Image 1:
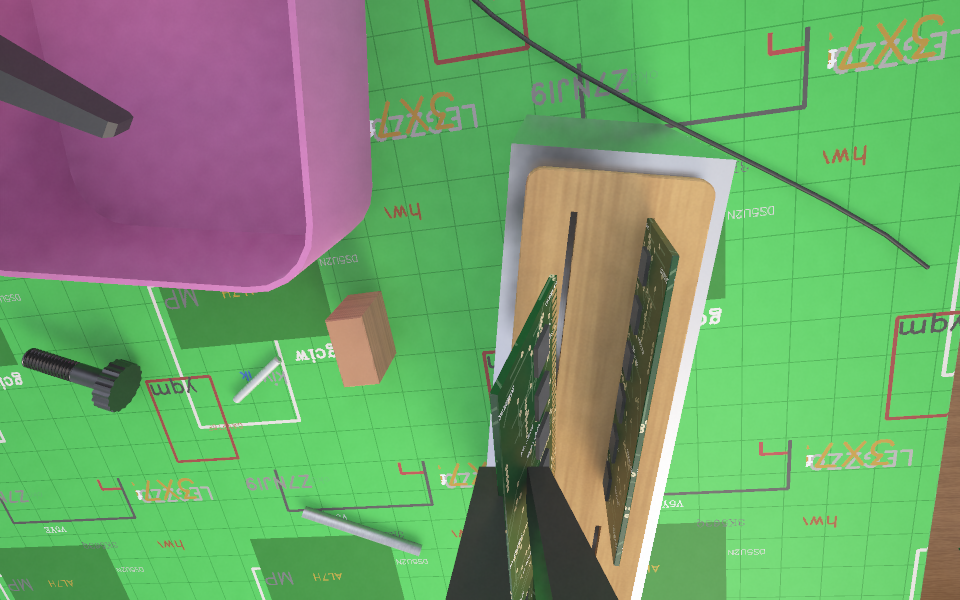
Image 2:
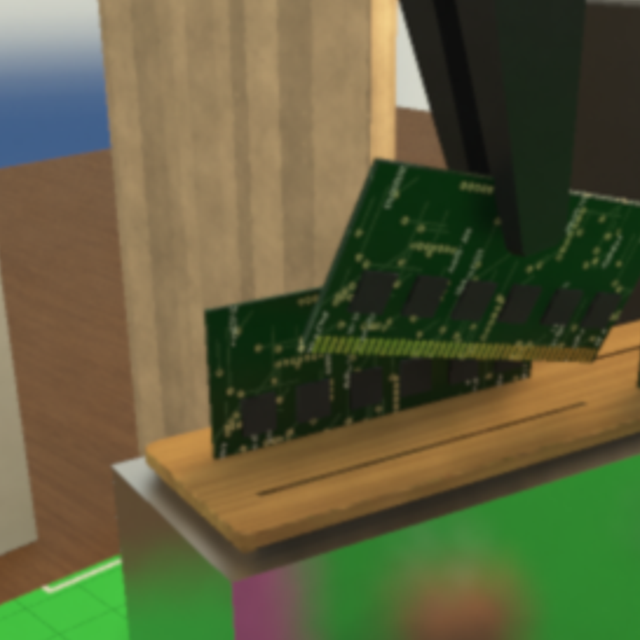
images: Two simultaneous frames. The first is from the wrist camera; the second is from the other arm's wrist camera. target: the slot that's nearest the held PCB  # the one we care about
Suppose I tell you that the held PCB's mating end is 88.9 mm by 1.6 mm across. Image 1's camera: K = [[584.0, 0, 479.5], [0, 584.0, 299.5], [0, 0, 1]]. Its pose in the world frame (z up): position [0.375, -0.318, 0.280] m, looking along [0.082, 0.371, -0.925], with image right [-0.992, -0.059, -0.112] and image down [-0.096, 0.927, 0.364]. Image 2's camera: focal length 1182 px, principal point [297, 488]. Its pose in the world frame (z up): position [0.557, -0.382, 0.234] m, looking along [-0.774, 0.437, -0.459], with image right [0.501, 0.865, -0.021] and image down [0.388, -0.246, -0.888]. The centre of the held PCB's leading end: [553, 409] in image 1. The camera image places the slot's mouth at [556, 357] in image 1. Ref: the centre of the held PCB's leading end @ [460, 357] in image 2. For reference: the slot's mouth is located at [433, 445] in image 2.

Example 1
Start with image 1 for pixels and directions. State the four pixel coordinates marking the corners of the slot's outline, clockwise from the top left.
[570, 218], [577, 218], [546, 473], [539, 472]

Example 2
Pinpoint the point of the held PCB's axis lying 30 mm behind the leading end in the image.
[518, 499]

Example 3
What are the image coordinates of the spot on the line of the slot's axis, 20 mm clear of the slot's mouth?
[557, 390]

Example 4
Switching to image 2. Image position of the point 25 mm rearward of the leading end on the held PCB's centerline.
[510, 254]

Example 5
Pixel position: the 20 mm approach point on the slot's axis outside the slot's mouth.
[436, 361]

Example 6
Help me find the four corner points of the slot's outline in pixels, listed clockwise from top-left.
[263, 491], [577, 403], [582, 405], [267, 494]

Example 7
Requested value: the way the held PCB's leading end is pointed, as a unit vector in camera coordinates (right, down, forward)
[-0.34, 0.80, 0.50]

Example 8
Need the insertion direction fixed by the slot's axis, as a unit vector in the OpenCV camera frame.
[0.02, 0.89, 0.46]

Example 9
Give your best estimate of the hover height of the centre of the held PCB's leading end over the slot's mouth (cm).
2.0 cm

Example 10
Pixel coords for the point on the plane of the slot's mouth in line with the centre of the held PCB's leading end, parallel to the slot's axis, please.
[456, 440]

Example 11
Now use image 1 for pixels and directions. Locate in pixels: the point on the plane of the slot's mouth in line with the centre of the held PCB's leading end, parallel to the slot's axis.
[552, 373]

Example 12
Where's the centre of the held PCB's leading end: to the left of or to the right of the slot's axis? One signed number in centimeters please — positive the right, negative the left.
-0.1

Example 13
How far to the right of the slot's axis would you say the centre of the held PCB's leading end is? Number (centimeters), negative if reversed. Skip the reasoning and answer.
-0.1

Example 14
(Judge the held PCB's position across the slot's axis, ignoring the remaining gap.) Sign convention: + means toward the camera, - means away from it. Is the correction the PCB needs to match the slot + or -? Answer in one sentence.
The correction is +.

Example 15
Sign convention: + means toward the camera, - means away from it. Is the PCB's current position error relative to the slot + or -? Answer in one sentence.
The error is -.

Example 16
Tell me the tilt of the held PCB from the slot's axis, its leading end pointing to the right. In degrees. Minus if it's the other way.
16.0

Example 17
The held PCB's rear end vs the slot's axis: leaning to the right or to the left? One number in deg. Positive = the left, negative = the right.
16.0

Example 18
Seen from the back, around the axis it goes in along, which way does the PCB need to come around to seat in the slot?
Clockwise

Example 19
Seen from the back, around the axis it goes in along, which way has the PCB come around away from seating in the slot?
Counterclockwise

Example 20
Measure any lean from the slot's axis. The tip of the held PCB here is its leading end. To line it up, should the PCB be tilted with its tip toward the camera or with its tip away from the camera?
Tilt it 14.8° with its tip away from the camera.

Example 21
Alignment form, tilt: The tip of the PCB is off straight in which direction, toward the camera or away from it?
The tip is off straight by 14.8° toward the camera.
